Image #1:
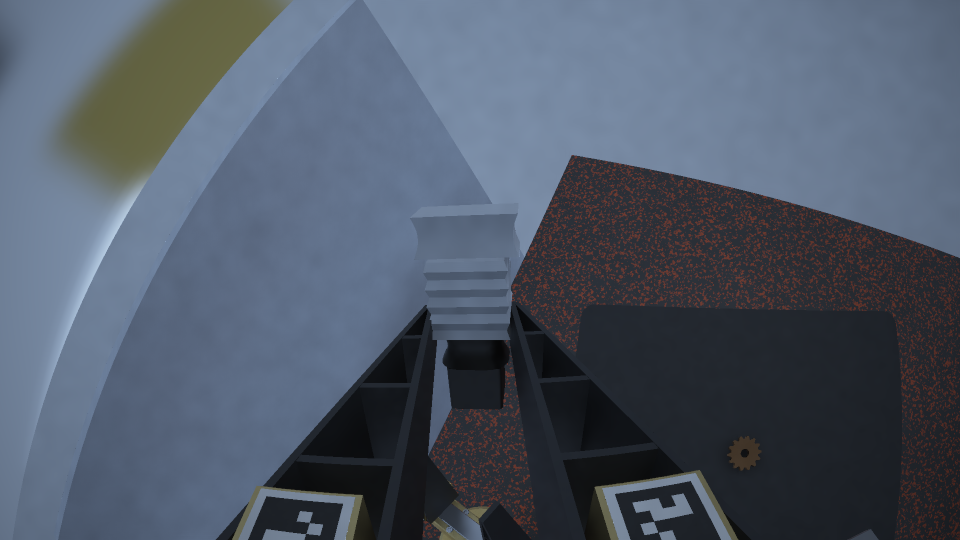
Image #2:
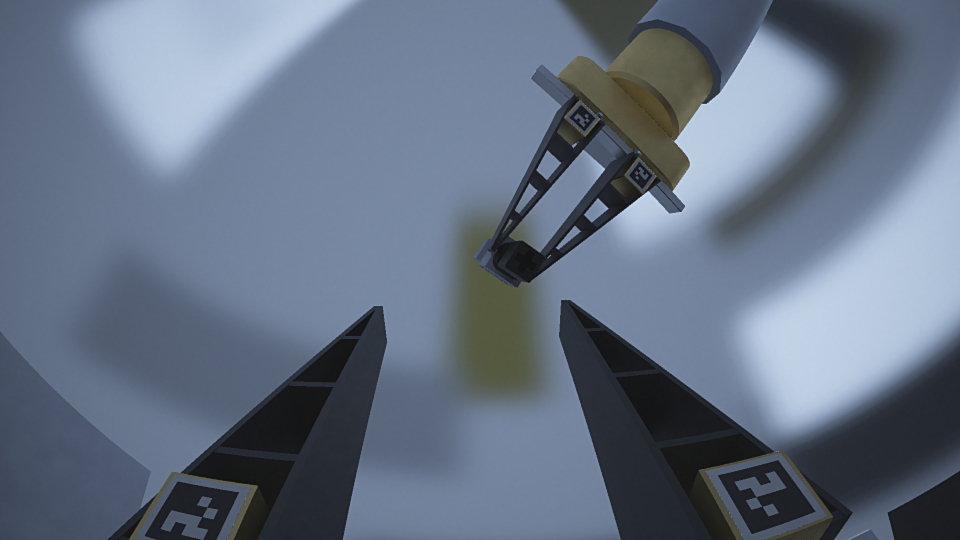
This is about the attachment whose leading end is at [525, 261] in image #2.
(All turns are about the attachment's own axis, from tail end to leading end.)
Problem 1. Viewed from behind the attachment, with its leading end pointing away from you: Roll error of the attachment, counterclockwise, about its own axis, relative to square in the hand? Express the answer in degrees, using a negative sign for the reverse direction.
-7
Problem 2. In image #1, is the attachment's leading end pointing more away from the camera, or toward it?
Away
